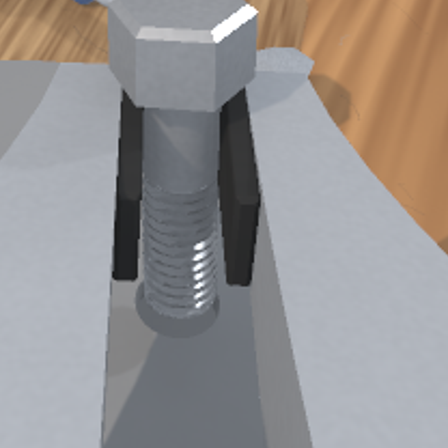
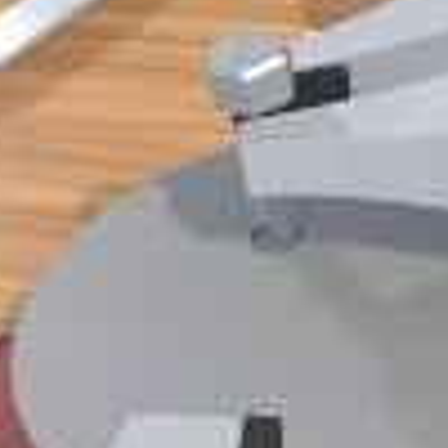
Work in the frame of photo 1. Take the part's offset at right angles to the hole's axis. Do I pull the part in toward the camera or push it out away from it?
Push it out away from the camera, 2.0 mm.
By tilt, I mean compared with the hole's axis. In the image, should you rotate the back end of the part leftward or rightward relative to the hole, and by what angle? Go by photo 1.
Rightward, 3.4°
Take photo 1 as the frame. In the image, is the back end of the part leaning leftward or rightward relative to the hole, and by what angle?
Leftward, 3.4°
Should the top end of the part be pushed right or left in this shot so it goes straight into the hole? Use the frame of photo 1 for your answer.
Right.
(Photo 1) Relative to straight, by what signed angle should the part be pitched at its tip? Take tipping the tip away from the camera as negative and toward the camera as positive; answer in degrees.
-4.1°
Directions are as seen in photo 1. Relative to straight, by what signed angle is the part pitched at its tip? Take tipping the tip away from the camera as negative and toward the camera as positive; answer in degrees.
+4.1°
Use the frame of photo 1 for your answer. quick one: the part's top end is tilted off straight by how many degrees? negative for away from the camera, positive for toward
-4.1°
